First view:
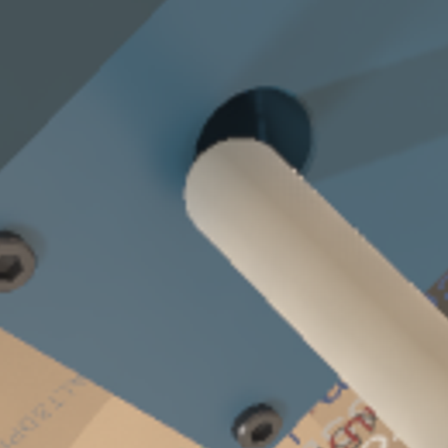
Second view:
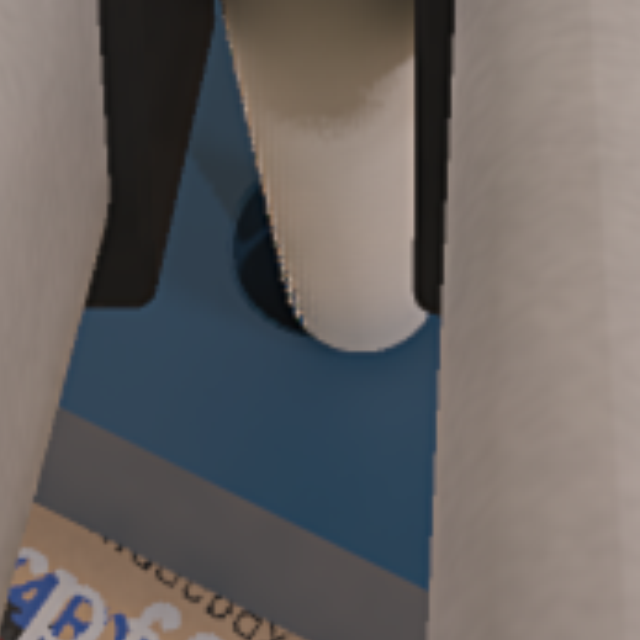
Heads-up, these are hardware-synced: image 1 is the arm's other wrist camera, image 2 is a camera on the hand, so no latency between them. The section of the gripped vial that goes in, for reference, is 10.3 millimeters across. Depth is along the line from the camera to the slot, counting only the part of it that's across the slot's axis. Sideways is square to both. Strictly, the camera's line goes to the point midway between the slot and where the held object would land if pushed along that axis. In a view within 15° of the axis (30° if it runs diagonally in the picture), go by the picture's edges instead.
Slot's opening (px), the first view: (257, 150)
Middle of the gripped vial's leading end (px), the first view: (230, 183)
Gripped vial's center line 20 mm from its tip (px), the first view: (348, 302)
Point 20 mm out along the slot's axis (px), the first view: (374, 264)
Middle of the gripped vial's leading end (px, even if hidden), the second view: (363, 280)
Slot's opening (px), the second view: (323, 242)
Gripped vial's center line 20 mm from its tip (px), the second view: (351, 183)
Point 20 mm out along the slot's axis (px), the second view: (306, 143)
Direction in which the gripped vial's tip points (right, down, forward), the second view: [-0.01, 0.42, 0.91]
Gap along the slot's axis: 2 mm
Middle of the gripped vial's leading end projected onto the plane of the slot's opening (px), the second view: (364, 290)
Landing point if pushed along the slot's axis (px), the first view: (217, 170)
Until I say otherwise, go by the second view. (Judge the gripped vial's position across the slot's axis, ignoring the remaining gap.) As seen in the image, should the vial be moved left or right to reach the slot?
Left
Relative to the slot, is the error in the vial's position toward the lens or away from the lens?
Toward the lens
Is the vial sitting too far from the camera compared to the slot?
No
